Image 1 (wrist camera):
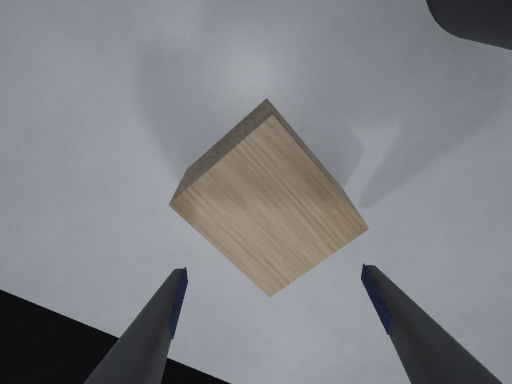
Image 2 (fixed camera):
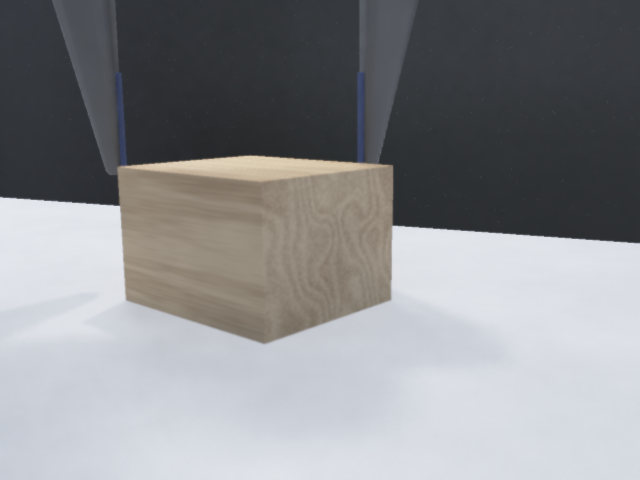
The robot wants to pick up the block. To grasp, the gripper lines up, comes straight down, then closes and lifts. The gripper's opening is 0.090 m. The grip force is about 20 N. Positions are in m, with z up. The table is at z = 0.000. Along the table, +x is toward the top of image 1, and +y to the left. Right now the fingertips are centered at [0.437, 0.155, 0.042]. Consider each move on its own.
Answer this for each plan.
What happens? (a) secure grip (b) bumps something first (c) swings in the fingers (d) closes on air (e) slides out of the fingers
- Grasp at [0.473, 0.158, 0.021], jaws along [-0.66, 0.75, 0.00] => a
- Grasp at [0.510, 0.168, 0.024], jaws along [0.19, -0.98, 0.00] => e
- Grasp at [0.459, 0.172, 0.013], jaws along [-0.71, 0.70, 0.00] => b
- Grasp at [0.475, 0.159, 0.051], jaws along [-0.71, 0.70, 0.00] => d
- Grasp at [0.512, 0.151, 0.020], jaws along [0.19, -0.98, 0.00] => e
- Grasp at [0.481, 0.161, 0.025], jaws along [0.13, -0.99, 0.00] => a
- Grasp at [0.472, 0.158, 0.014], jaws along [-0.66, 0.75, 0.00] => a
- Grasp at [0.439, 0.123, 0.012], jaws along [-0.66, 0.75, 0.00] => d
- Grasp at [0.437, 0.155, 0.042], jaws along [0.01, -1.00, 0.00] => e
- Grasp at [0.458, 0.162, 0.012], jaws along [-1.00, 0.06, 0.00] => b
